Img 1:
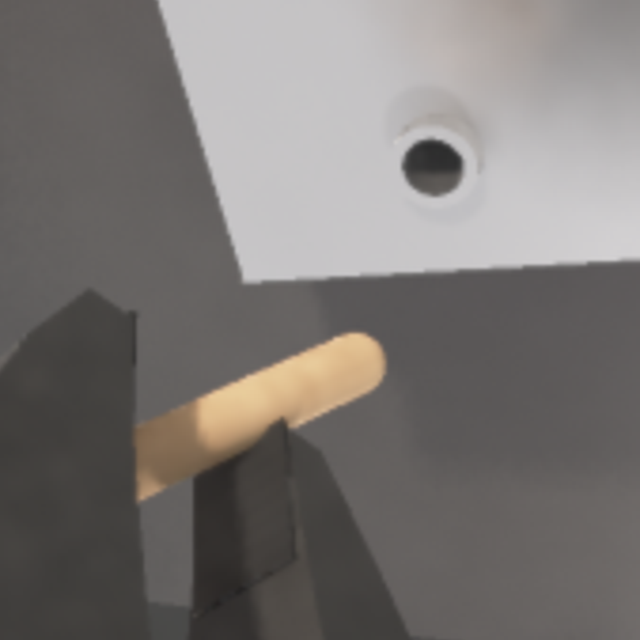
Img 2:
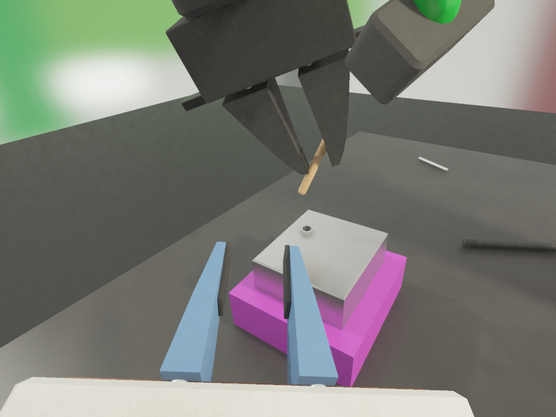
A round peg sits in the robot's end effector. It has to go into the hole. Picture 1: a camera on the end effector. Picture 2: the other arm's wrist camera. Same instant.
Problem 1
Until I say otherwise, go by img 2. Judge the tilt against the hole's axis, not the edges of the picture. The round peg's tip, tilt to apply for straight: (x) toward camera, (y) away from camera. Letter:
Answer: y
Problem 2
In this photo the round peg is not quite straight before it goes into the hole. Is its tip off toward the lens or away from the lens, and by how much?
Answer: Toward the lens, 15°
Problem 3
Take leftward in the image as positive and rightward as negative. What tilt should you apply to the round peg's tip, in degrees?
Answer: -26°
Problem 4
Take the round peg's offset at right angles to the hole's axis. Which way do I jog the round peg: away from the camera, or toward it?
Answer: toward
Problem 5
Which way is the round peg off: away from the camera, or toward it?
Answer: away
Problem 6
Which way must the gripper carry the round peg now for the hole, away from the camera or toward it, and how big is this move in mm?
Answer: Toward the camera, 2.4 mm.
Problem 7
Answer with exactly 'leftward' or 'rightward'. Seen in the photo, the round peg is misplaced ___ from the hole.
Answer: leftward
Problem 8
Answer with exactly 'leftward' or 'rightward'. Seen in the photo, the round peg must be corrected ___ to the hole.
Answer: rightward
